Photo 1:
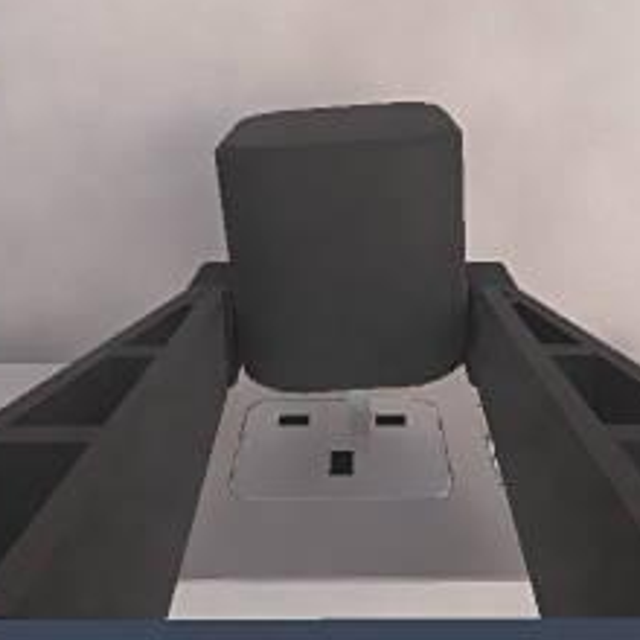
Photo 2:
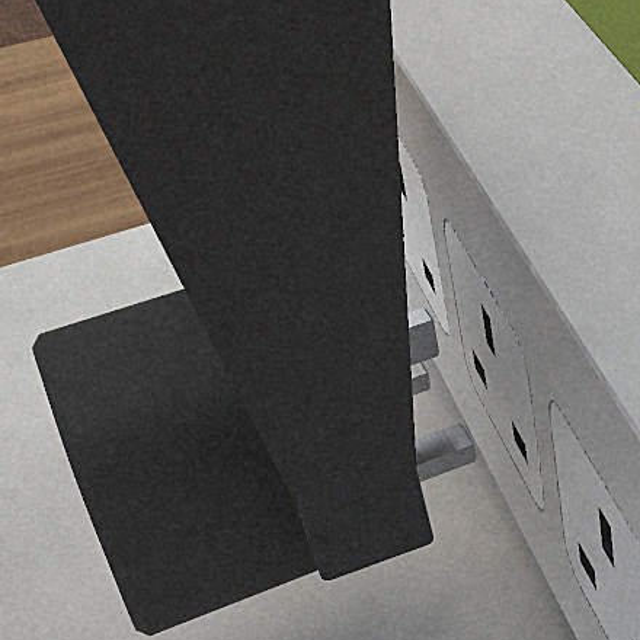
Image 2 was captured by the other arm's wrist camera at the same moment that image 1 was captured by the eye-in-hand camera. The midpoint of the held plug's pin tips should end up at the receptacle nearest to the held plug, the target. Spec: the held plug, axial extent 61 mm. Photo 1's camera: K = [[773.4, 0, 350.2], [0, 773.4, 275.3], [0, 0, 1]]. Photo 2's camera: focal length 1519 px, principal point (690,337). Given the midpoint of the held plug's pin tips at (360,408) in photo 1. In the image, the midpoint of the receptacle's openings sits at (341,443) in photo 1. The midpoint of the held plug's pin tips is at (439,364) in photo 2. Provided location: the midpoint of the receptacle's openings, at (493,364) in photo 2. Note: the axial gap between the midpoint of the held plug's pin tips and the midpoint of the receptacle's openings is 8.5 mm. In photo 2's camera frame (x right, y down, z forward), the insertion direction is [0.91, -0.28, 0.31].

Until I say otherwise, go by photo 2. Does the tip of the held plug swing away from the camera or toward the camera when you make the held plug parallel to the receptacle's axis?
Toward
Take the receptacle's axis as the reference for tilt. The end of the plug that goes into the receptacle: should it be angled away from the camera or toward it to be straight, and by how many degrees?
Toward the camera, 3°
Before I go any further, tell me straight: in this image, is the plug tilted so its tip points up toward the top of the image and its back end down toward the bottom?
Yes
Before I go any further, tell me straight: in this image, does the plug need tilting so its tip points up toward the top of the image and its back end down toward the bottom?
No
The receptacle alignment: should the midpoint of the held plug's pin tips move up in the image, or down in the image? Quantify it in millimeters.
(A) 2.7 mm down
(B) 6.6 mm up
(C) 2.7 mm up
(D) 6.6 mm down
A
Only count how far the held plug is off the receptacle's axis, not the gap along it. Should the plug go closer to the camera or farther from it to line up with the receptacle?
Closer
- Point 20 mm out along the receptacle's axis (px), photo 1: (340,360)
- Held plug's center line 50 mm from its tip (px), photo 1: (342,179)
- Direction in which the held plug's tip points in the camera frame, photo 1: [0.07, 0.93, 0.35]
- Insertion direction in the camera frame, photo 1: [0.00, 0.94, 0.35]
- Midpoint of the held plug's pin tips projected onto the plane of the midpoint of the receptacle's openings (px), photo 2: (485,350)
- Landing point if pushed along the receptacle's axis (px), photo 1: (360,443)
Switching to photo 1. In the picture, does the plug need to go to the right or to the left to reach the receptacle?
It needs to go to the left.
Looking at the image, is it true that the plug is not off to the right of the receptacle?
No
